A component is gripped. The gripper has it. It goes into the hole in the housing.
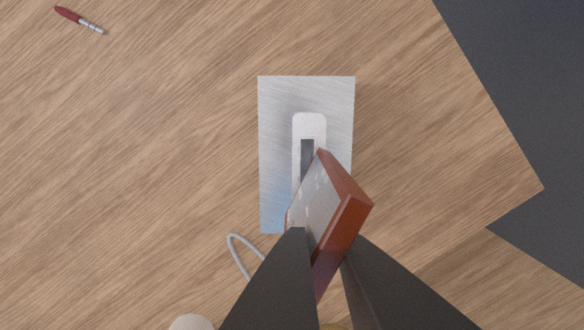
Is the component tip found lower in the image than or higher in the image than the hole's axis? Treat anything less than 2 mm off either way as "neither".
lower
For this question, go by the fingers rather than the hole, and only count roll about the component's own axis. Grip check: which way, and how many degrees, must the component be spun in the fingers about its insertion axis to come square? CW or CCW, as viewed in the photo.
CCW 25°
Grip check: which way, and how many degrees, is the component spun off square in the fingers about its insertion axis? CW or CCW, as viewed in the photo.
CW 25°
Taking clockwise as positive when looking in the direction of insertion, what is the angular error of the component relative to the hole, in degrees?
25°
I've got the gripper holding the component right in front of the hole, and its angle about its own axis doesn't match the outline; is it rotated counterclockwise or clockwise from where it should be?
It's rotated 25° clockwise from where it should be.
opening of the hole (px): (306, 176)
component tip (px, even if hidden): (307, 183)
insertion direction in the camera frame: [0.00, -0.20, 0.98]
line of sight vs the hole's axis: 14 degrees
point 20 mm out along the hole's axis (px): (308, 183)
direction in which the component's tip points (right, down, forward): [0.00, -0.20, 0.98]
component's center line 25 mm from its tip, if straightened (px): (309, 193)
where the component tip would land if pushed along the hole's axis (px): (306, 181)
